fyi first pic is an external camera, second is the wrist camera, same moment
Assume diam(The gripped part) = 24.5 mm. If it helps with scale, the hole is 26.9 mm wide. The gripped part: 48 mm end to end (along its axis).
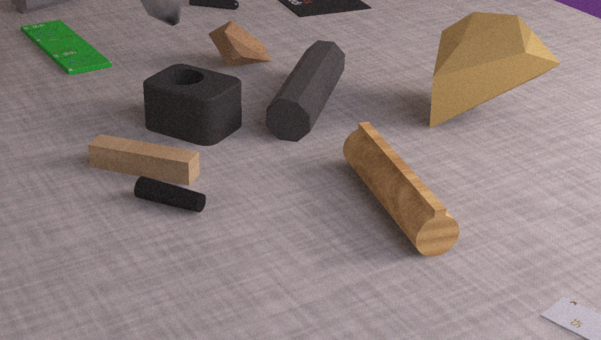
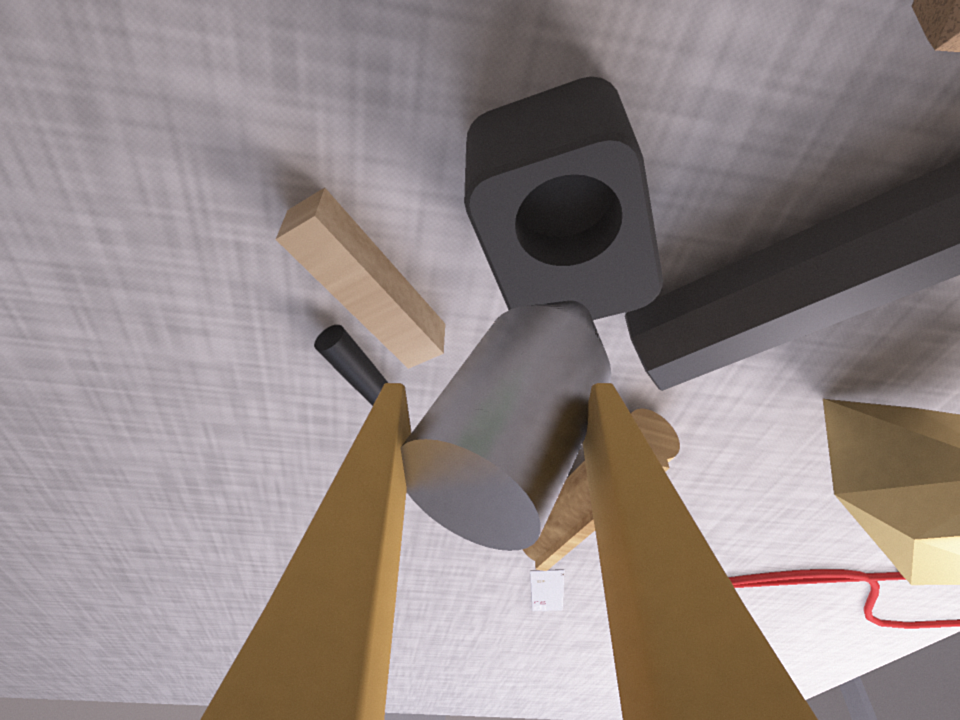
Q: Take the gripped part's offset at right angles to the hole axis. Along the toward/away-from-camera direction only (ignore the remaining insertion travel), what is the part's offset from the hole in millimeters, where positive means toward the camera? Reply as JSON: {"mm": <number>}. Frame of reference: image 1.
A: {"mm": -1}
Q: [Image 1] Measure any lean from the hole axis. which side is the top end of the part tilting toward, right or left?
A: left
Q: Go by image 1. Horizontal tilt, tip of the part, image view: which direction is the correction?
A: Left
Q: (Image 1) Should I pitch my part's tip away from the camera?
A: No.
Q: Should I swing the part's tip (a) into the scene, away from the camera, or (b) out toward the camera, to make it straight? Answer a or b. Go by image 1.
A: b
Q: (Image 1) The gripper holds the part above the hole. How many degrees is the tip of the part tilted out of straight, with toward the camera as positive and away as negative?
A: -13°
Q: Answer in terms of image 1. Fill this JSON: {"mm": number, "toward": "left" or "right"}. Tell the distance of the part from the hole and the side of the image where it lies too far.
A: {"mm": 4, "toward": "left"}
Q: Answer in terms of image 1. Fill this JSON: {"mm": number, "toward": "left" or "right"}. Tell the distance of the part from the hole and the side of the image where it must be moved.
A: {"mm": 4, "toward": "right"}
